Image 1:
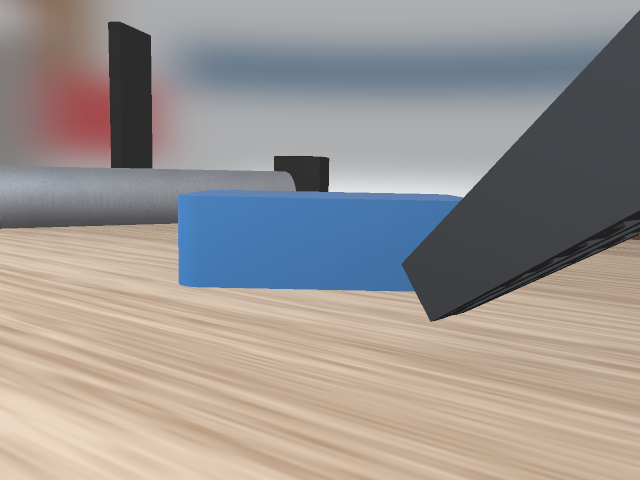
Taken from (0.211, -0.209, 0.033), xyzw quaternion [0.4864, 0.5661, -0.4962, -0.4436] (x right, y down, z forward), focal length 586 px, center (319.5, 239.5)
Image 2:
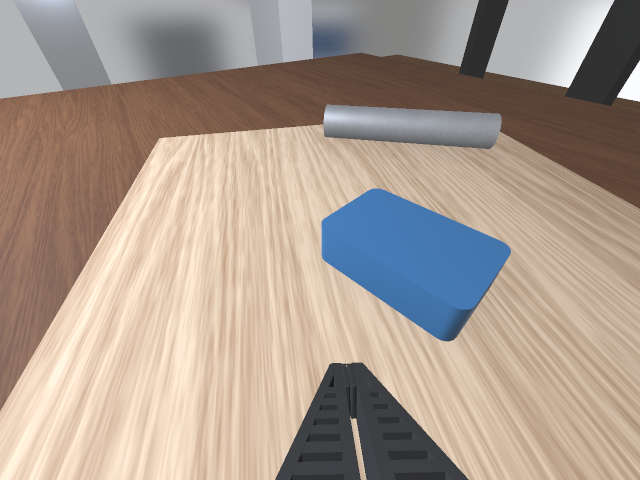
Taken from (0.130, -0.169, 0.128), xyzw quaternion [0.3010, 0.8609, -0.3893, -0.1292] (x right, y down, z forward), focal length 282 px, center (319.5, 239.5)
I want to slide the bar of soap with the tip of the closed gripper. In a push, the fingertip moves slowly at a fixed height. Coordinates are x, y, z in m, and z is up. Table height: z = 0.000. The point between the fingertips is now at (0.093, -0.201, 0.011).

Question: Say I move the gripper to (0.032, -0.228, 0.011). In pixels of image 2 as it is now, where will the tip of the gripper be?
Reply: (394, 269)

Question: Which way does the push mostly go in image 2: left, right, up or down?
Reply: up

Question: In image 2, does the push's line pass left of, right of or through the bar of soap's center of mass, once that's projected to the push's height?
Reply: Through it

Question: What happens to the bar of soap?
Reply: It slides along with almost no turn.
